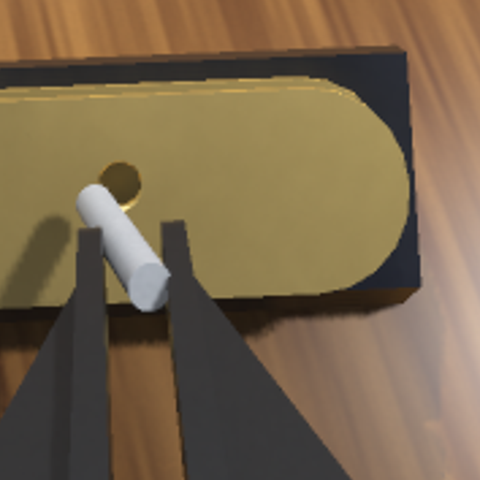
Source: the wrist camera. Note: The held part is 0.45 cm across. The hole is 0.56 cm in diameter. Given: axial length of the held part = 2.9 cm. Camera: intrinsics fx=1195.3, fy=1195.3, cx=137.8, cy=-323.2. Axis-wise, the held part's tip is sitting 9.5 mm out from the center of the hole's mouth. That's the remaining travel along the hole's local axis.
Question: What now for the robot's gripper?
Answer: Swing the held part's tail end 12° to the left, pivoting on its leading end. Shift the held part 3.2 mm to the right. Then guide it straight in.

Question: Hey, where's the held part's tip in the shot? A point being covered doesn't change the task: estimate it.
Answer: (94, 203)

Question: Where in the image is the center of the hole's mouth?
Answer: (119, 185)

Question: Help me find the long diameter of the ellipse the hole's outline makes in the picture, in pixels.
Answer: 45

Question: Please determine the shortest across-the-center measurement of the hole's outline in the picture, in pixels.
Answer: 42

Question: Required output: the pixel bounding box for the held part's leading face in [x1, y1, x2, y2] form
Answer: [76, 184, 112, 223]

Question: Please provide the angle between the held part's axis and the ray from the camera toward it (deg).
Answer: 19

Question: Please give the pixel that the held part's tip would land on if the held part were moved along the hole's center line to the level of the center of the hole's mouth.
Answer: (94, 182)
